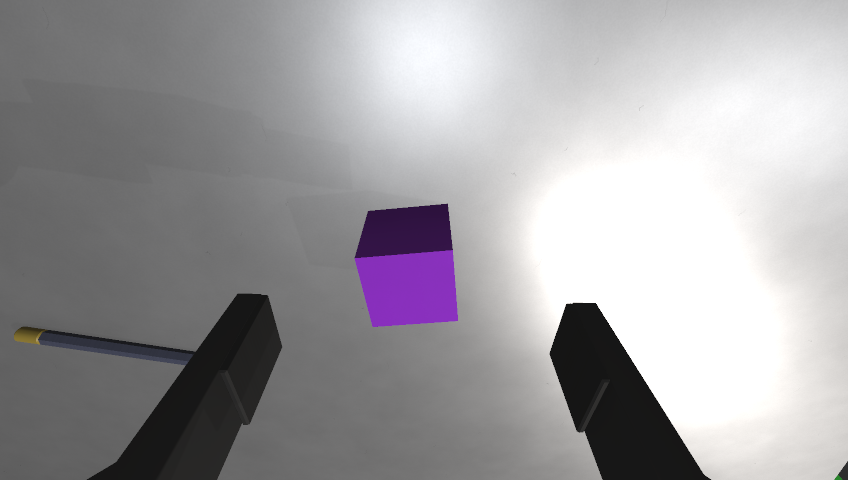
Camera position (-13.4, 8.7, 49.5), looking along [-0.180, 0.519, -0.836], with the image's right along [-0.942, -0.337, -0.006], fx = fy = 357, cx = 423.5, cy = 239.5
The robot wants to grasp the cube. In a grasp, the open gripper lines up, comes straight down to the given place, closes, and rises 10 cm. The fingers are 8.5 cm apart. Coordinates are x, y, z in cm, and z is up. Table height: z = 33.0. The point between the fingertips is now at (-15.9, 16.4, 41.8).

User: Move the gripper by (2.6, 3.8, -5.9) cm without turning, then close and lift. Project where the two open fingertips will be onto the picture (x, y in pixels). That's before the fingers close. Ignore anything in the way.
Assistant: (255, 270) and (431, 275)

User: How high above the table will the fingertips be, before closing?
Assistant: 2.9 cm

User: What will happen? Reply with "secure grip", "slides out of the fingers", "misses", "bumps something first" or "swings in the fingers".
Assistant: bumps something first

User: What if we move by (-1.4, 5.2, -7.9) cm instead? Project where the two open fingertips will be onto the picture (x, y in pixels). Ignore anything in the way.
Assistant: (338, 285) and (487, 289)

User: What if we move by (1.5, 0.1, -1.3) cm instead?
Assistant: (244, 284) and (503, 291)

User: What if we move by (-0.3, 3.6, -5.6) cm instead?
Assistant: (313, 286) and (487, 291)

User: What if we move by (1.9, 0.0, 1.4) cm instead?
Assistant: (183, 343) and (509, 352)

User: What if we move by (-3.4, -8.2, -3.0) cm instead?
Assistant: (479, 67) and (789, 78)

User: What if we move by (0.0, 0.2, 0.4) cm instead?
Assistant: (271, 335) and (556, 342)

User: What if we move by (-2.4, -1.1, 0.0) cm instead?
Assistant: (364, 317) and (646, 325)

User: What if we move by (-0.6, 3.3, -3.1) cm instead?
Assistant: (306, 322) and (505, 328)
